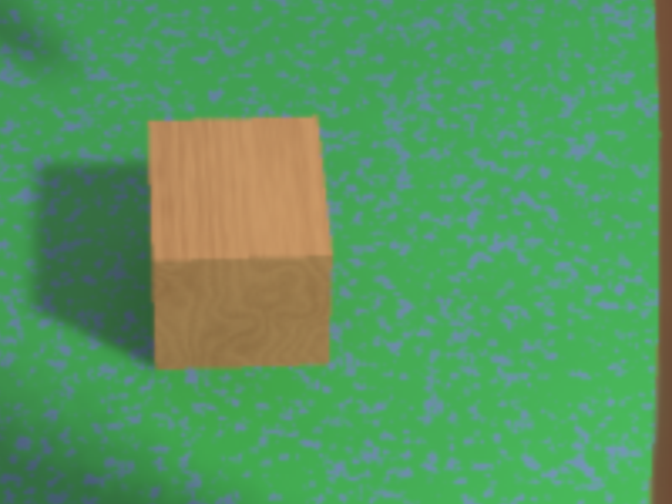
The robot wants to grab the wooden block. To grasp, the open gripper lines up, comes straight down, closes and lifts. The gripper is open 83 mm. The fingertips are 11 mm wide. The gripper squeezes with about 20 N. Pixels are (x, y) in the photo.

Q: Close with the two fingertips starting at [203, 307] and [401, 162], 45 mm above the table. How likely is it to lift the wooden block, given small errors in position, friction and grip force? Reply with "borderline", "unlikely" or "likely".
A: unlikely
